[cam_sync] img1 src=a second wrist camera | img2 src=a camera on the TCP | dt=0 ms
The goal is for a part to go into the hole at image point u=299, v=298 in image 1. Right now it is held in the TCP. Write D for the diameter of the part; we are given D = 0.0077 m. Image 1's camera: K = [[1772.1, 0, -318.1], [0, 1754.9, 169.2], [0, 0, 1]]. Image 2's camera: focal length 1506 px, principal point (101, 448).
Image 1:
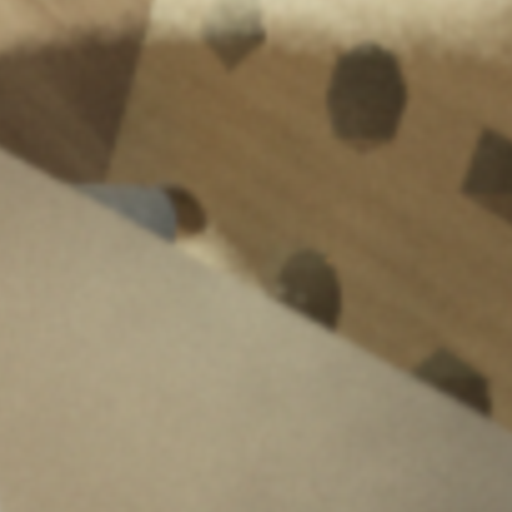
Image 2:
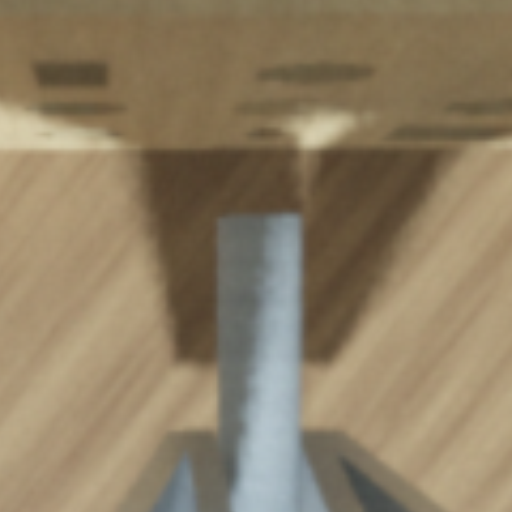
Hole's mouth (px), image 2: (287, 108)

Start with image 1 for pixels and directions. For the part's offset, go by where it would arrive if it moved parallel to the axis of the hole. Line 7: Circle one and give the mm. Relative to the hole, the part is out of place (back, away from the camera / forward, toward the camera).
Back, away from the camera, 8 mm

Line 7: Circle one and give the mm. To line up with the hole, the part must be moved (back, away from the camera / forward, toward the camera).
Forward, toward the camera, 8 mm
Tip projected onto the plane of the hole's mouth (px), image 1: (233, 231)
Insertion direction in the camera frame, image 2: [0.00, -1.00, -0.08]
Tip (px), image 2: (259, 217)
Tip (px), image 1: (149, 230)

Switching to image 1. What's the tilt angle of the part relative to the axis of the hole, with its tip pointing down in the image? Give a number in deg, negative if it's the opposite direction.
0

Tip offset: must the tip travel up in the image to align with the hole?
No
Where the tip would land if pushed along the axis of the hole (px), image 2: (259, 123)
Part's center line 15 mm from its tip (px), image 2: (259, 379)
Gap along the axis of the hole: 9 mm

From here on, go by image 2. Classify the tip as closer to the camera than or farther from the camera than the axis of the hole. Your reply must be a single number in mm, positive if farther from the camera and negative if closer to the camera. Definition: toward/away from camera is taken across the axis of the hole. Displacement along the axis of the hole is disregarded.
10

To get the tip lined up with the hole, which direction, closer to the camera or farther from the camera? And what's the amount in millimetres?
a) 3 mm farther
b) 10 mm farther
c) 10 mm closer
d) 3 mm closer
c
